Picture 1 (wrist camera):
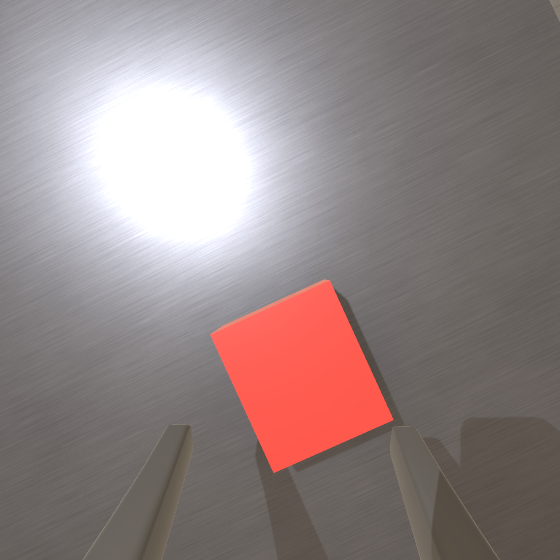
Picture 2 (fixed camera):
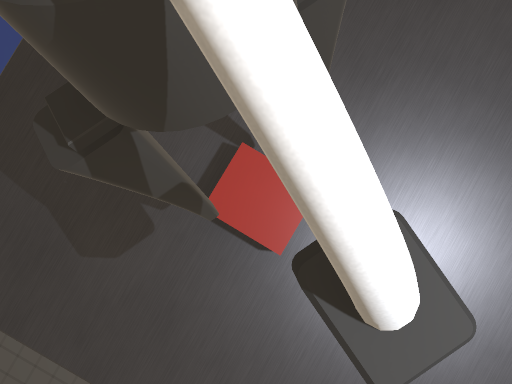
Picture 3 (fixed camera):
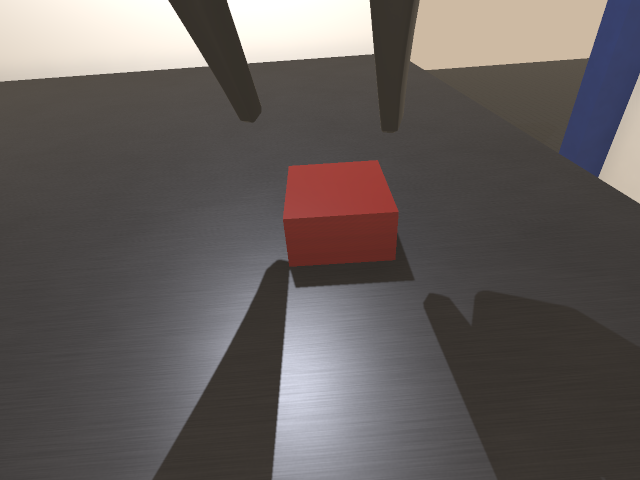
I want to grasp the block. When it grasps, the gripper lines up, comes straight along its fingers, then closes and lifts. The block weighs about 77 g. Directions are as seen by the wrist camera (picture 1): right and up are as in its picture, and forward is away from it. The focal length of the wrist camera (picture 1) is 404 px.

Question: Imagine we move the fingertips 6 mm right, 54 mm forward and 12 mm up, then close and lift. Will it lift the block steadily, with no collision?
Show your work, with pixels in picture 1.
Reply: Open fingertips: (231, 362) and (369, 363)
Their height above the table: 9 mm
Way in: a finger hits the block at (385, 402).
Answer: No.

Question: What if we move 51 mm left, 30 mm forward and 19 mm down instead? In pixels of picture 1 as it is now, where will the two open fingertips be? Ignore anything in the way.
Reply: (74, 456) and (233, 458)

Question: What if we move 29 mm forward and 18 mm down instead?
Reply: (208, 454) and (369, 455)

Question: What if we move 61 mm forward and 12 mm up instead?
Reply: (220, 358) and (354, 359)

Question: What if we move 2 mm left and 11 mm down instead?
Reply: (185, 472) and (383, 474)

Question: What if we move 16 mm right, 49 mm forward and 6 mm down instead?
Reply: (253, 405) and (396, 406)

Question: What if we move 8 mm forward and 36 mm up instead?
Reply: (197, 317) and (383, 317)
